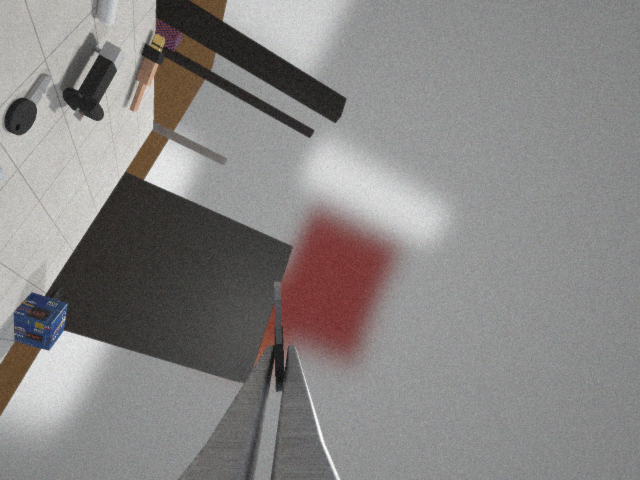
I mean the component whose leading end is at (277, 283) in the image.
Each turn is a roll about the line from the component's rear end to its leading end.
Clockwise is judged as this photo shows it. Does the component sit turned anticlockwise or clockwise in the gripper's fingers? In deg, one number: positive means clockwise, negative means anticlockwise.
-7
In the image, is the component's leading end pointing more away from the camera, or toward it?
toward
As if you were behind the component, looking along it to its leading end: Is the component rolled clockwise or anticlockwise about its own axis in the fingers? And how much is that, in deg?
7° clockwise
